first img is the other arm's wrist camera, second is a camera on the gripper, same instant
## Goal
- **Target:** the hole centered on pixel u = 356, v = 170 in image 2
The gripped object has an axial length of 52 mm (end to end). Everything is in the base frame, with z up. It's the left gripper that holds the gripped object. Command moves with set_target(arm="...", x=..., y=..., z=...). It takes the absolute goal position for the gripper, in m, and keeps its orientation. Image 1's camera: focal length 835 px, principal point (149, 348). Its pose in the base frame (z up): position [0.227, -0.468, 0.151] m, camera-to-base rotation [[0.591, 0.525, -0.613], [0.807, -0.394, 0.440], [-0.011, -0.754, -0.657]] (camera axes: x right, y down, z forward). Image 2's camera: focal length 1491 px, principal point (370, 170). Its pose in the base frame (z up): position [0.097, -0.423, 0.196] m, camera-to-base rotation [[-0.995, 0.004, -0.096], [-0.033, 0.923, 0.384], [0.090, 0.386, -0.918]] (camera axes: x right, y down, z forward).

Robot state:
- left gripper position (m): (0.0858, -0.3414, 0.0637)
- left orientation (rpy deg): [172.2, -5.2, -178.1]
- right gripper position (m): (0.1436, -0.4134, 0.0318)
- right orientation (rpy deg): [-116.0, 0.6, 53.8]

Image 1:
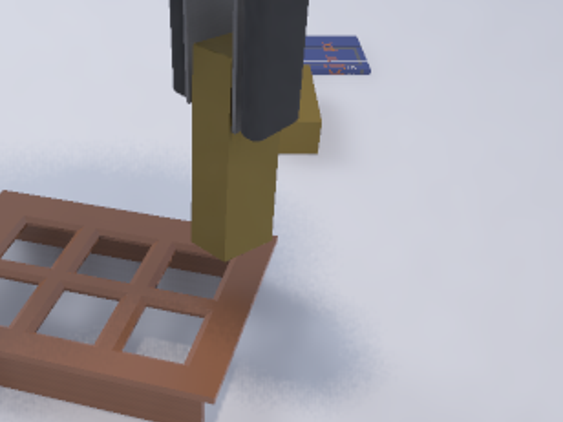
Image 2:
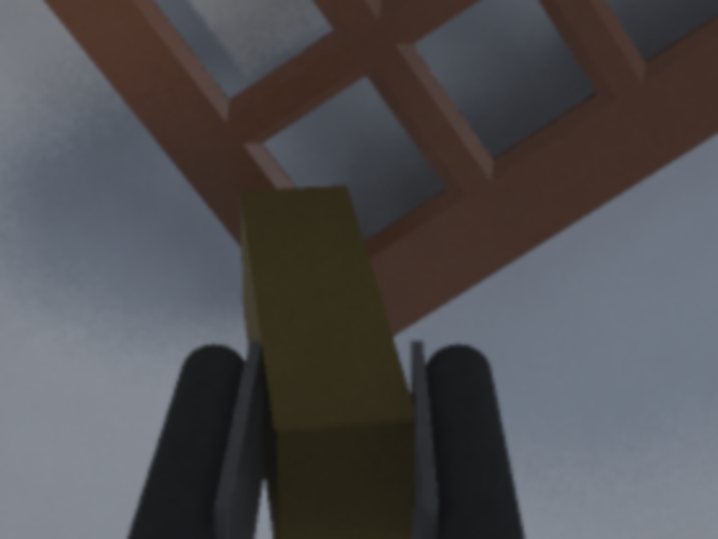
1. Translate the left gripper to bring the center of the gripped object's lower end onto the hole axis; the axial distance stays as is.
set_target(arm="left", x=0.0771, y=-0.3469, z=0.0637)
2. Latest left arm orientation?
[172.2, -5.2, -178.1]
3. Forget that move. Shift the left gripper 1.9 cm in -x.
set_target(arm="left", x=0.0668, y=-0.3414, z=0.0637)
